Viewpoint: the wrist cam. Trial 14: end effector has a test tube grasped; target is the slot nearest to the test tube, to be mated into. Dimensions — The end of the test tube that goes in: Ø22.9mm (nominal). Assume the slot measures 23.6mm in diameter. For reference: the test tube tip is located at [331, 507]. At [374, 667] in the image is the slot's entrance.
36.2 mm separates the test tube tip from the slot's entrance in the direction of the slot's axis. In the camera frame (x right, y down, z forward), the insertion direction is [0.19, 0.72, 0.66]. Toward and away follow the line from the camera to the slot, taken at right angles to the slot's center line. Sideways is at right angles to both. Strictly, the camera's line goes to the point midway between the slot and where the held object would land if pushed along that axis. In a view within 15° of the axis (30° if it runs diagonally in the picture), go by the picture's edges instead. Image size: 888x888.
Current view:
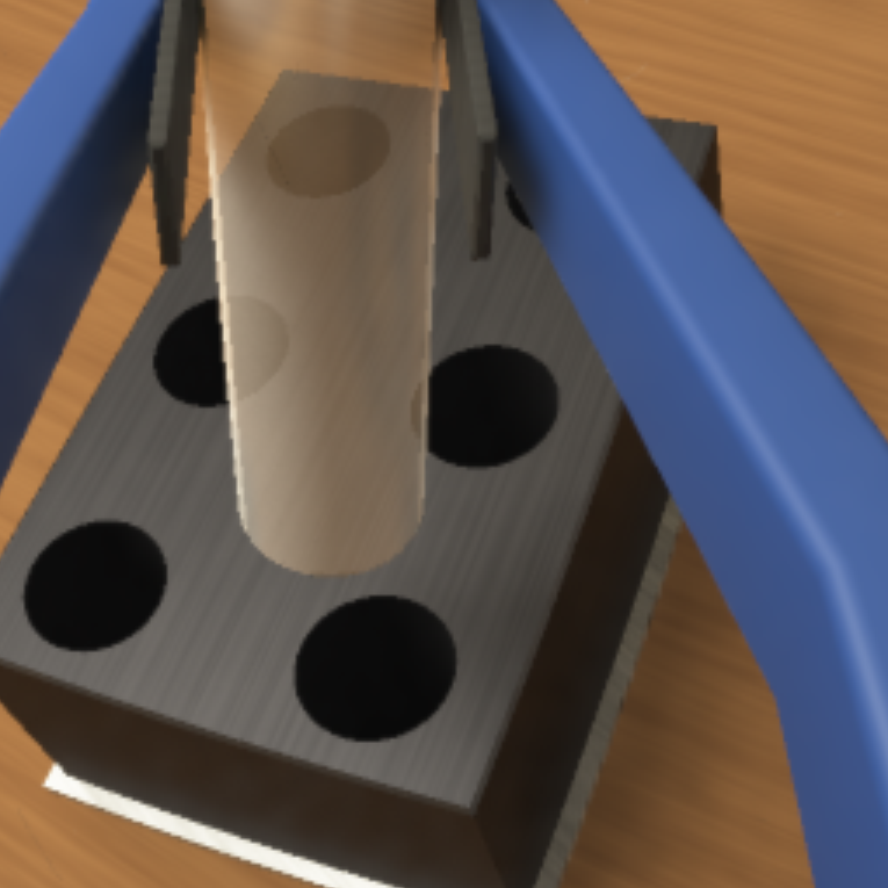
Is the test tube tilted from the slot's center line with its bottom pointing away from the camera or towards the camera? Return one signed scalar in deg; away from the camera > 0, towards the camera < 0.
-1
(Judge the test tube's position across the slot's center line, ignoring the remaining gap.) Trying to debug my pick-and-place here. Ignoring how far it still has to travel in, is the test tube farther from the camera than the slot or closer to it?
Farther
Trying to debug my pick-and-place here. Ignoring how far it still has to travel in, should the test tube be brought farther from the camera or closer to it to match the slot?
Closer
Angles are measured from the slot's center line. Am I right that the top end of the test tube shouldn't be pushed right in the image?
Yes
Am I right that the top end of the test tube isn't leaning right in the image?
No
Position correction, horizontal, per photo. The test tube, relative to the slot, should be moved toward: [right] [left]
Left
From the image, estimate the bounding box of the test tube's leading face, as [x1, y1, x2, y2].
[249, 444, 414, 573]
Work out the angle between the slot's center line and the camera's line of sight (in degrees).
28
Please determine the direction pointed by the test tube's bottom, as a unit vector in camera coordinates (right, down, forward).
[-0.01, 0.80, 0.60]
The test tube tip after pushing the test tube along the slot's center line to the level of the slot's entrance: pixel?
[386, 636]
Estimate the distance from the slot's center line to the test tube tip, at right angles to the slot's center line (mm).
5.0
